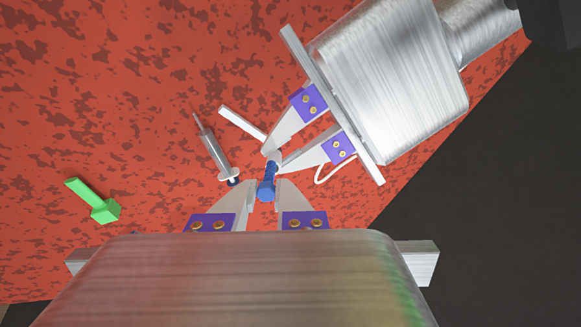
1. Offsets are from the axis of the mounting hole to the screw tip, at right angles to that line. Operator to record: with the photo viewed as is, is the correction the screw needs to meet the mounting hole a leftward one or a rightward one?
Rightward

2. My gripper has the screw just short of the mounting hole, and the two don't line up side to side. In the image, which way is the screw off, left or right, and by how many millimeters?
Left, 1.4 mm

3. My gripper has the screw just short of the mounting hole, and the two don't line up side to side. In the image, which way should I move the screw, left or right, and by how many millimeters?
Right, 1.4 mm

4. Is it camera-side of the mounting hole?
Yes.

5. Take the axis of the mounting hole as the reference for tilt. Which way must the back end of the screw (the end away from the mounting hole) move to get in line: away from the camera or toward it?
Toward it

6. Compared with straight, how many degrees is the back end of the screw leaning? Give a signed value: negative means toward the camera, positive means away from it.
+4°

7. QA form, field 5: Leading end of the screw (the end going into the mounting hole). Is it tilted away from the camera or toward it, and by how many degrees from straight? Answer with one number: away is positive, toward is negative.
-4°
